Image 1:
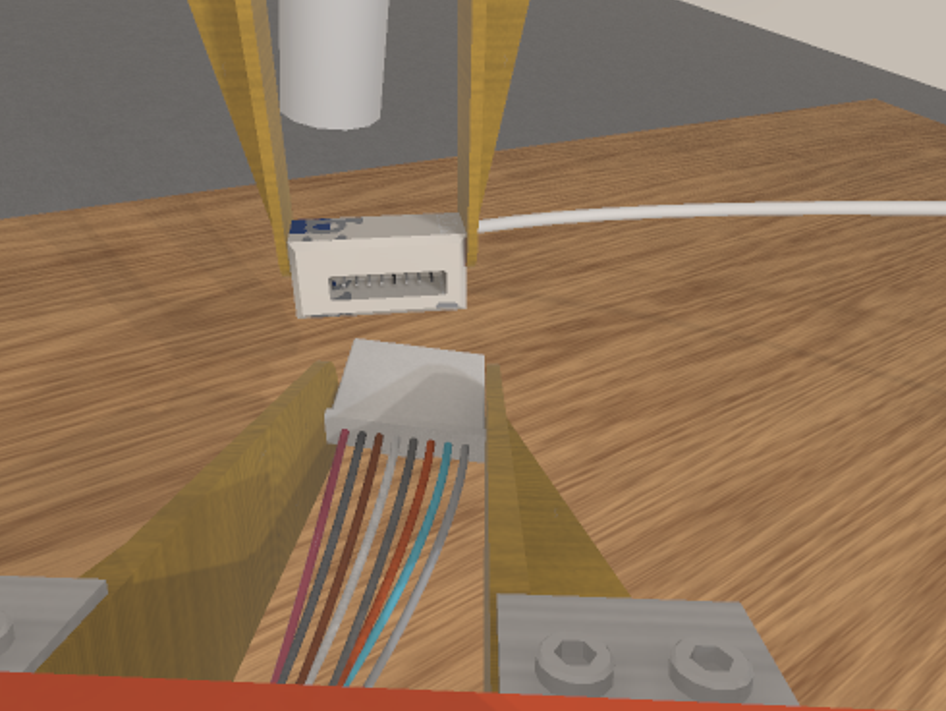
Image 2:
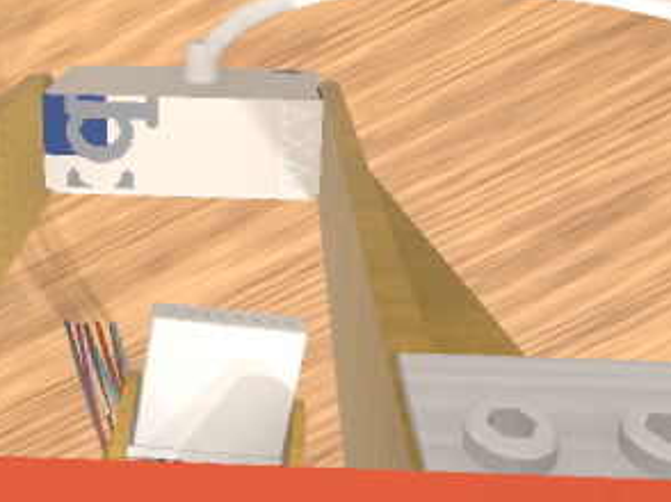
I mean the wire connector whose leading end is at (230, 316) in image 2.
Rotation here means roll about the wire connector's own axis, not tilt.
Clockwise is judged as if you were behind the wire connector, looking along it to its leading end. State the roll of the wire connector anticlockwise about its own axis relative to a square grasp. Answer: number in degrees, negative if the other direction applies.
-7
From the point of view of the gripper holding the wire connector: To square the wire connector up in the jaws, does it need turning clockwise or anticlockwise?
anticlockwise
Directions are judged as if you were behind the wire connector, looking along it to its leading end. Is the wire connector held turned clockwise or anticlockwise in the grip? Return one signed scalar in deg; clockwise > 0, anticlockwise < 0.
7
